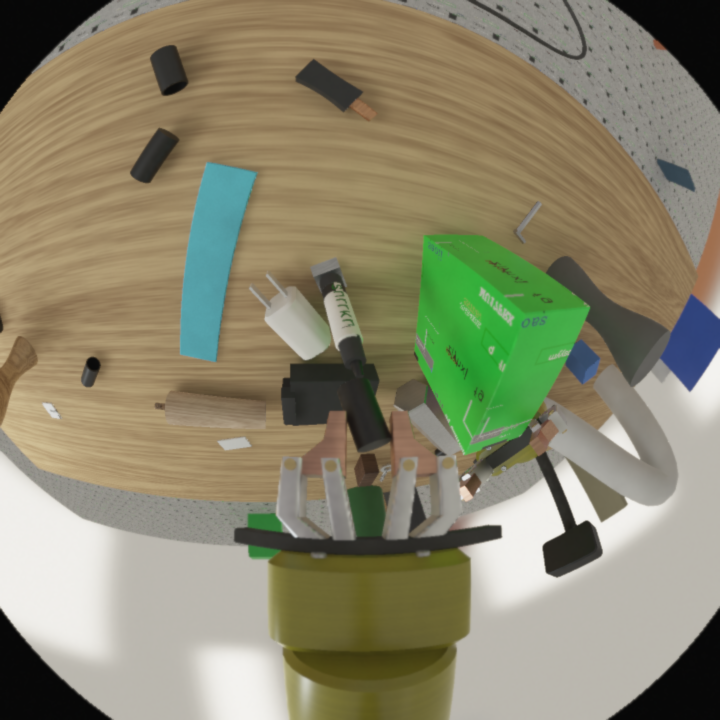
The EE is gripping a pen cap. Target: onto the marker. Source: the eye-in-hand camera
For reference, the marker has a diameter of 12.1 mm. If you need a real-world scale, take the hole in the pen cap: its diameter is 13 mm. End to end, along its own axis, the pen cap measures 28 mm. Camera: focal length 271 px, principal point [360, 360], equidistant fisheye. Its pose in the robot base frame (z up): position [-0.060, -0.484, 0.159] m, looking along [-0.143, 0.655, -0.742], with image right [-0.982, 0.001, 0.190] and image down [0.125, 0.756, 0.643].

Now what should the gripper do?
Swing the pen cap's rear end 4 deg left and 3 deg toward the camera, pivoting on its leading end. Shift the pen cap 4.2 mm right and 3.2 mm away from the camera. Then guide it straight on.
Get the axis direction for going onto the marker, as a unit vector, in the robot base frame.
[0.07, -0.25, -0.97]
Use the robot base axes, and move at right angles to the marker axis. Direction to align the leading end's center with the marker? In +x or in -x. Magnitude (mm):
4.7 mm -x
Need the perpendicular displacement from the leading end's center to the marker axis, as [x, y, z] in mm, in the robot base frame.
[-4.7, 2.2, -0.9]
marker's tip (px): [359, 376]
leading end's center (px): [353, 386]
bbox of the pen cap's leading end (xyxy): [336, 377, 369, 395]
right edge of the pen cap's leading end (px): [369, 380]
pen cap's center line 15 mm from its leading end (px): [364, 416]
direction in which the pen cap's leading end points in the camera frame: [-0.32, -0.81, 0.49]
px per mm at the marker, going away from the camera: 1.1
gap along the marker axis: 5.6 mm
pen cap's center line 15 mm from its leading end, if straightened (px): [361, 417]
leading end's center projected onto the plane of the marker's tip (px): [350, 376]
